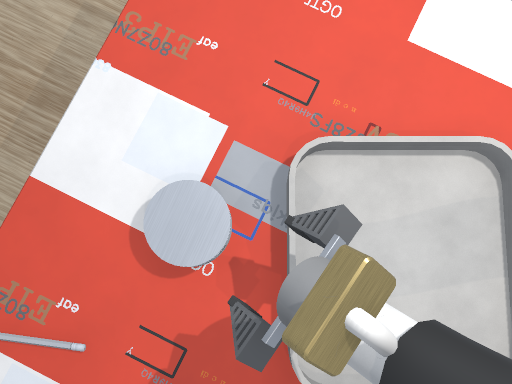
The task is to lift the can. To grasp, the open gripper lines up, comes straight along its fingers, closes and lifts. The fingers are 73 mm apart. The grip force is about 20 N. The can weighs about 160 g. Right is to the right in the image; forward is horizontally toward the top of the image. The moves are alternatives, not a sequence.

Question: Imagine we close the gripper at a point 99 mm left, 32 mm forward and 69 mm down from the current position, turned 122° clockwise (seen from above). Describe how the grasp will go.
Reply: A finger hits the can on the way in.

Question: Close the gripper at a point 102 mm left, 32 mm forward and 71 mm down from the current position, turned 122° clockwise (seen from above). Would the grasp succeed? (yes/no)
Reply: no
